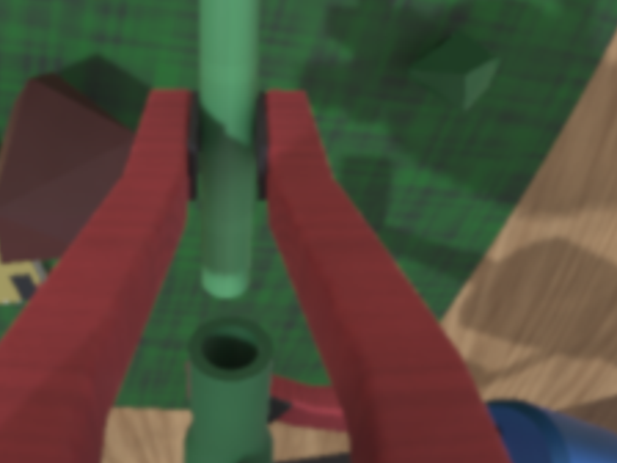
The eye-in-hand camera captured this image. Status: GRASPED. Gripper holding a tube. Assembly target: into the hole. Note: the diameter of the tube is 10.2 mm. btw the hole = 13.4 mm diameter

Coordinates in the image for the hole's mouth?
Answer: [230, 347]
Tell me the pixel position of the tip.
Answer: [225, 280]
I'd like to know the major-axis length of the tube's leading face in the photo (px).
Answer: 47
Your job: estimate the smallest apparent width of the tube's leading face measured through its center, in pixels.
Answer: 33
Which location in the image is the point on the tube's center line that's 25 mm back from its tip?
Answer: [227, 189]
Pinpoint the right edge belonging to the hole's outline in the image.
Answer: [259, 348]
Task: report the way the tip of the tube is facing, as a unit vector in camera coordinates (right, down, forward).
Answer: [-0.01, 0.85, 0.53]
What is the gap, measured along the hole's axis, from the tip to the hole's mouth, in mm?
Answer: 17.5
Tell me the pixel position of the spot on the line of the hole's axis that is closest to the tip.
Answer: [231, 295]
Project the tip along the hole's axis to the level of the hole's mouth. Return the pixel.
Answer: [225, 333]
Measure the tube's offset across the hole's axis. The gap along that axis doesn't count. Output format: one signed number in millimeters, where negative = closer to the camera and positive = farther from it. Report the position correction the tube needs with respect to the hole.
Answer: -4.4
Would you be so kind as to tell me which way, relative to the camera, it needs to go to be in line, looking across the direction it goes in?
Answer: Toward the camera
